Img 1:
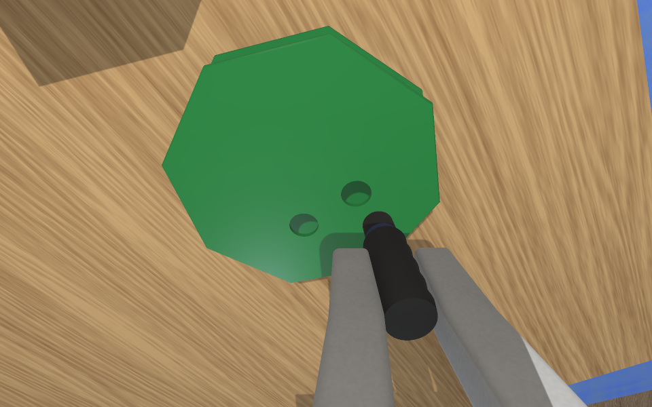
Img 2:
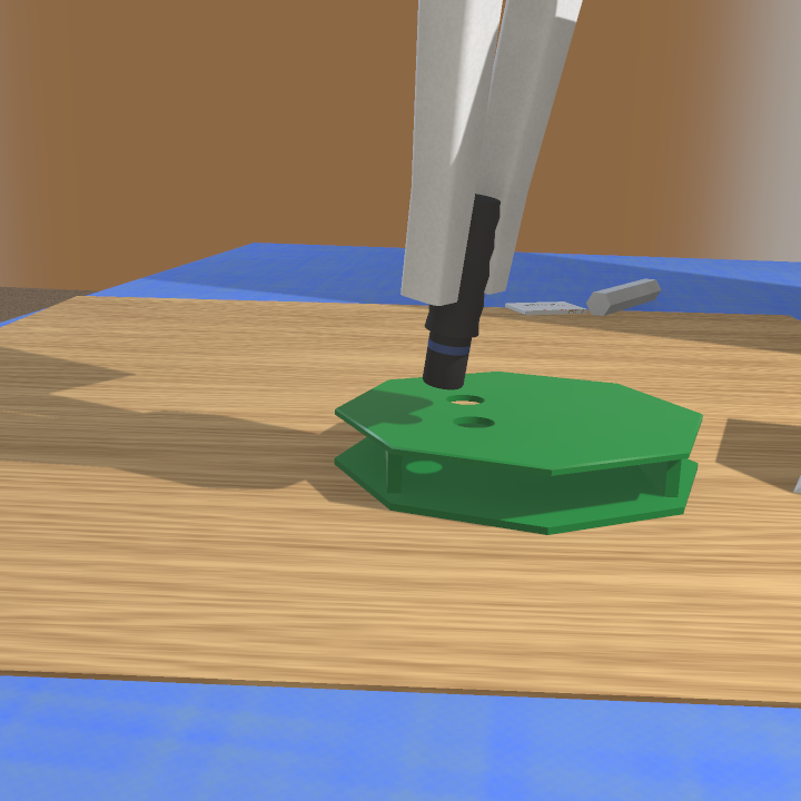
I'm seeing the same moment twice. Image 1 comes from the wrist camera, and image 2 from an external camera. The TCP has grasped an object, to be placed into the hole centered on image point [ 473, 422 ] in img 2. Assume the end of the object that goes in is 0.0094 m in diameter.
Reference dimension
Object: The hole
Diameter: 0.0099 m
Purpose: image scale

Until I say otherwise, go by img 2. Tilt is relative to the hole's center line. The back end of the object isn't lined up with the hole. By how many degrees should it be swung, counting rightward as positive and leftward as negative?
-7°
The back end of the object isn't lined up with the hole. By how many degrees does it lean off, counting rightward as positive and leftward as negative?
+7°
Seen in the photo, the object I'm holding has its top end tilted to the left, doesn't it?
No
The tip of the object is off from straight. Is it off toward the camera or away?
away
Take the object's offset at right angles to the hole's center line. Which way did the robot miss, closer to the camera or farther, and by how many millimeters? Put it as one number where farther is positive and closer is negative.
-3 mm
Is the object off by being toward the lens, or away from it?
Toward the lens, 3 mm.
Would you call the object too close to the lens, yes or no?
Yes
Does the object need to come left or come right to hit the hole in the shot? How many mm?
Right, 7 mm
